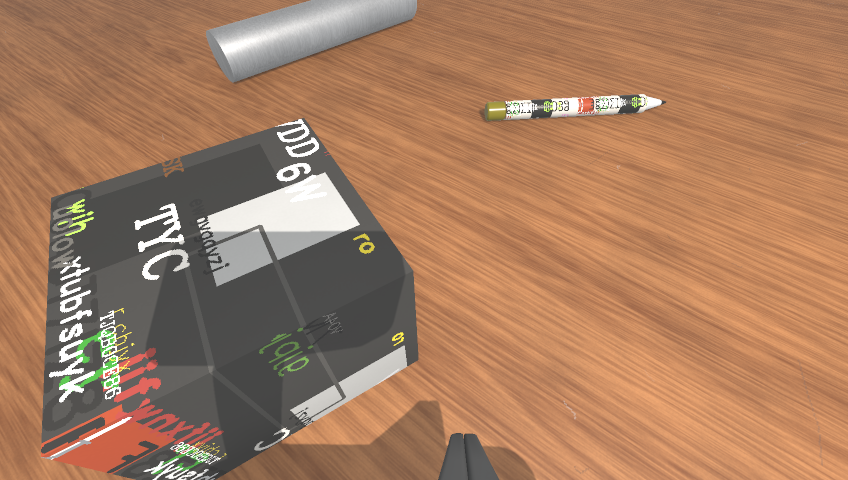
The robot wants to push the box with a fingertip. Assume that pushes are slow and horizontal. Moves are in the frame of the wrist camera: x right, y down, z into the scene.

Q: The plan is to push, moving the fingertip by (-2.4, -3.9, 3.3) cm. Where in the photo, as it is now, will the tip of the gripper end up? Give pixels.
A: (394, 295)

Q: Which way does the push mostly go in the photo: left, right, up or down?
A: up

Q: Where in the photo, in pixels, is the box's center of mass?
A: (253, 287)

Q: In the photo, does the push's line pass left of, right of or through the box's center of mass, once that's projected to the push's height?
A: Right of it

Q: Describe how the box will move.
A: It slides, and turns counterclockwise by about 10° (seen from above).
